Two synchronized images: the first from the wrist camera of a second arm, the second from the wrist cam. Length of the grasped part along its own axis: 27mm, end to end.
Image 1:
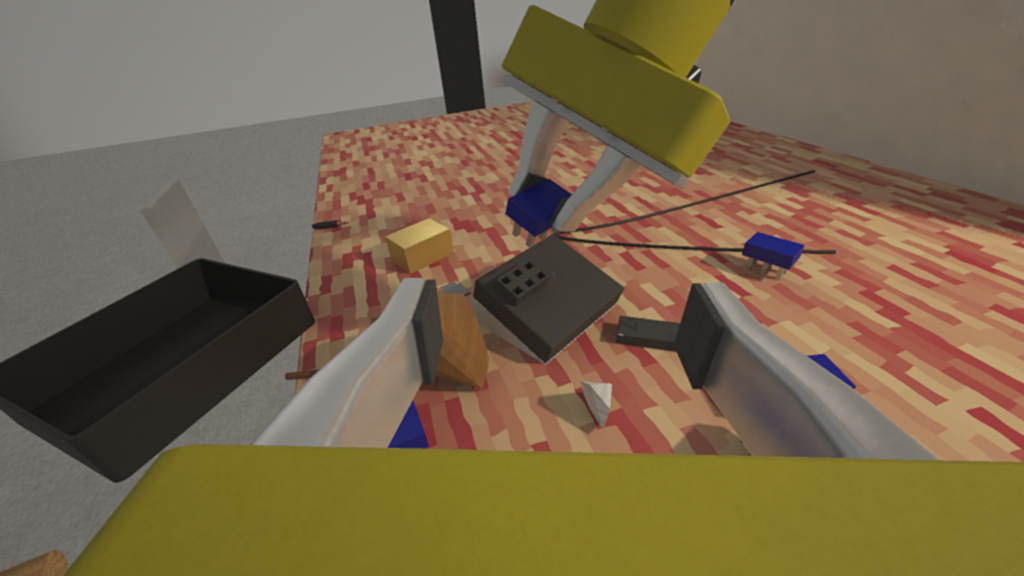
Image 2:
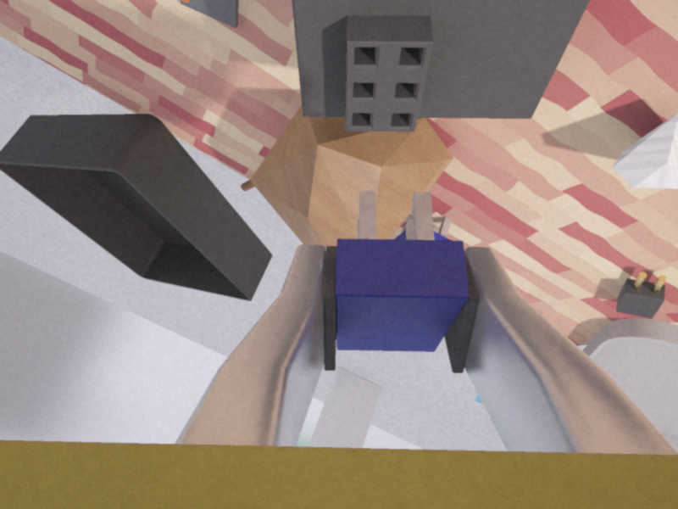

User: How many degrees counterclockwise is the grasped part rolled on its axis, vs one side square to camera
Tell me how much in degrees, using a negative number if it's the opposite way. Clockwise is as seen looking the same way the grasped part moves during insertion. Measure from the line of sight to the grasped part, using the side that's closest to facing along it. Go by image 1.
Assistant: -33
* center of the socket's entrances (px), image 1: (523,277)
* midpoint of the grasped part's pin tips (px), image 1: (535,232)
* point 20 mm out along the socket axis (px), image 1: (528,257)
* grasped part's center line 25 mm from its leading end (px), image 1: (543,200)
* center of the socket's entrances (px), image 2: (384,92)
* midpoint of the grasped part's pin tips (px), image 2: (389,223)
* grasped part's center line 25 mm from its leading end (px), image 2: (392,320)
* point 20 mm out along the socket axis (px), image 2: (386,148)
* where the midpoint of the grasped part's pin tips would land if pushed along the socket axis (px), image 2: (385,92)
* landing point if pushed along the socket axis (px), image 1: (523,277)
